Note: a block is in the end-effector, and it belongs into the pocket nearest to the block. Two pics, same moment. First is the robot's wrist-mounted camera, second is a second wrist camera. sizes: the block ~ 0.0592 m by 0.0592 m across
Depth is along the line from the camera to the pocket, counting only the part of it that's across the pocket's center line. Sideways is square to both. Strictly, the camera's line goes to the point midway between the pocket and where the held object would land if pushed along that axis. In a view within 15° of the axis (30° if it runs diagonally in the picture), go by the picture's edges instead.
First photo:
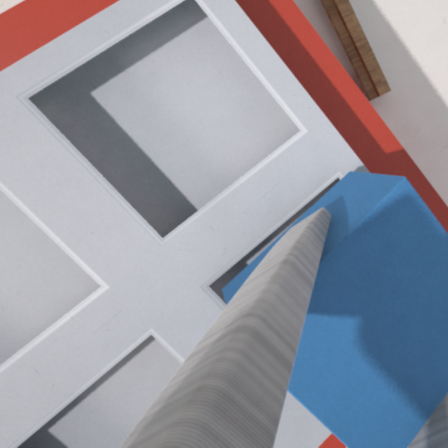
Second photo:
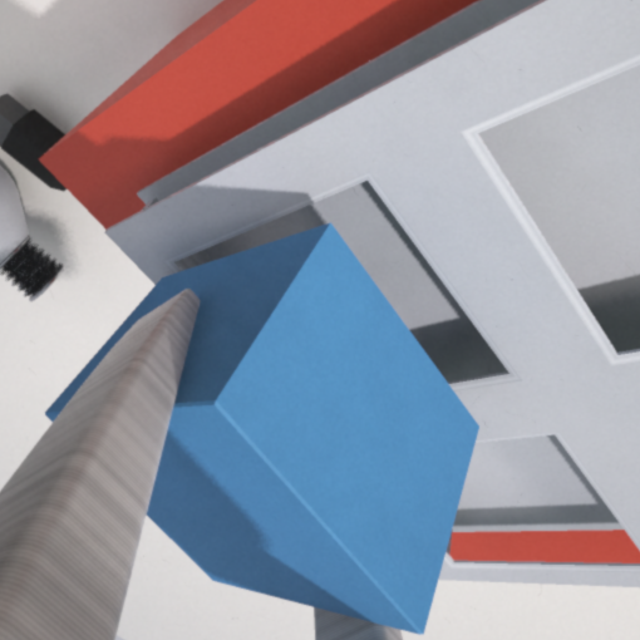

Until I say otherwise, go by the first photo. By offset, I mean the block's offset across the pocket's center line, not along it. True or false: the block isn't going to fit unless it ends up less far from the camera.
False
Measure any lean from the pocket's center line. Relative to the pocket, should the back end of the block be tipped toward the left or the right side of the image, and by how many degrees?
Toward the left side, 8 degrees
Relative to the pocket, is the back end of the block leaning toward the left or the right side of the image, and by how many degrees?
Toward the right side, 8 degrees
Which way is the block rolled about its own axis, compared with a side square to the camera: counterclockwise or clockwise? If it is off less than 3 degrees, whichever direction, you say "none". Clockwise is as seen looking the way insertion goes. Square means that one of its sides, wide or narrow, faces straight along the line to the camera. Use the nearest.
Clockwise
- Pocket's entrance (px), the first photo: (326, 286)
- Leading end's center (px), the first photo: (340, 281)
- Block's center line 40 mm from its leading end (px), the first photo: (389, 321)
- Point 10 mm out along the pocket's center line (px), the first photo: (331, 295)
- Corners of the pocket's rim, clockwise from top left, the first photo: (208, 286), (338, 177), (426, 286), (315, 397)
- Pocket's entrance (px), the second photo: (332, 317)
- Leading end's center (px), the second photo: (308, 344)
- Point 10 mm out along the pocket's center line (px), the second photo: (321, 349)
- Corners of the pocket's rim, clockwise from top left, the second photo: (172, 264), (366, 182), (509, 376), (308, 410)
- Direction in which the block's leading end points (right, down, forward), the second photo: [0.45, -0.58, 0.68]
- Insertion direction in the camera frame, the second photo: [0.32, -0.59, 0.74]
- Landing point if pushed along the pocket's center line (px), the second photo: (316, 323)
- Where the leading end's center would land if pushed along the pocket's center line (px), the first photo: (336, 276)
